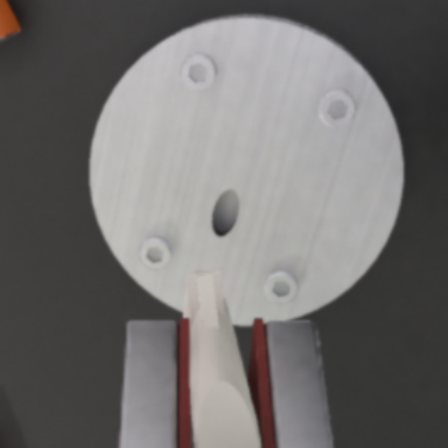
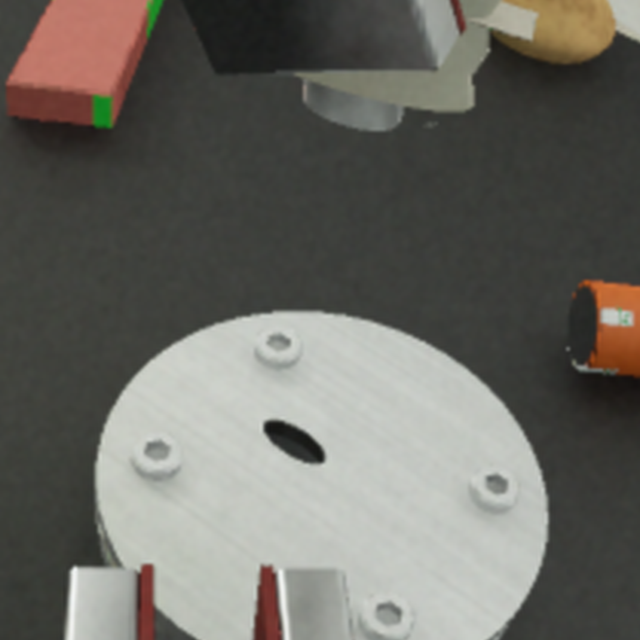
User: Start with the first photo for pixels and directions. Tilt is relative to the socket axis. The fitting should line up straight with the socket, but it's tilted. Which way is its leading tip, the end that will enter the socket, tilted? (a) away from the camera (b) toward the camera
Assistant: a
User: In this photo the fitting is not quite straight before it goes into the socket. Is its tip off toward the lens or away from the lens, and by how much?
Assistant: Away from the lens, 5°
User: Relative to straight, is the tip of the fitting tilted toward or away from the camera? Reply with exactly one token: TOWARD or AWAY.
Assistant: AWAY
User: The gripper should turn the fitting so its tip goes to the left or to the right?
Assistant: So the tip goes to the right.
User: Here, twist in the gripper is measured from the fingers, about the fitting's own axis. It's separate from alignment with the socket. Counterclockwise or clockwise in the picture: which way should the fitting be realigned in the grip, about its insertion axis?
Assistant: clockwise
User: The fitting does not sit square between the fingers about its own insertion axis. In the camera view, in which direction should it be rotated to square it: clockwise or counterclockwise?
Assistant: Clockwise
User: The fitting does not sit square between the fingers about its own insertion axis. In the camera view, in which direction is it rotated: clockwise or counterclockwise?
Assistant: Counterclockwise
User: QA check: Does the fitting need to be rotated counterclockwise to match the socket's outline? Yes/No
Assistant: No
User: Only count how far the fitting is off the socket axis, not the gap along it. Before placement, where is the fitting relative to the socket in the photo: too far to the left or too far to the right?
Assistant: It's too far to the right.
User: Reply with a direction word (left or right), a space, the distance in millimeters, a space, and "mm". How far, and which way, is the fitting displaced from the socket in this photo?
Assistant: right 2.2 mm
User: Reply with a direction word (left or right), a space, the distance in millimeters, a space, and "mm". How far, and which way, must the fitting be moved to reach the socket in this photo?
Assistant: left 2.2 mm
